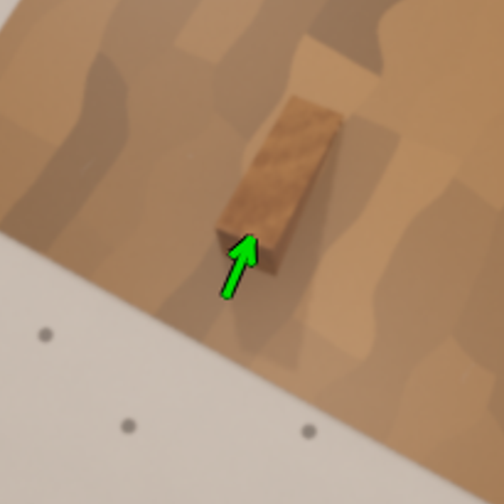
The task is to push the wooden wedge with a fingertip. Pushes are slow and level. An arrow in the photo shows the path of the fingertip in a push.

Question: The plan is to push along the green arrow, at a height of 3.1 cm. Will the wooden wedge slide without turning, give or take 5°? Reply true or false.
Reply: true

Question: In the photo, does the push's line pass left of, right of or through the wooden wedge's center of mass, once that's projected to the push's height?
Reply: Through it

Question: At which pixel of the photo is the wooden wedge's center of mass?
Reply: [272, 198]

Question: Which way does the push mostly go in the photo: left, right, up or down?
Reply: up

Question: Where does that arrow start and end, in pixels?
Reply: From [226, 294] to [250, 240]
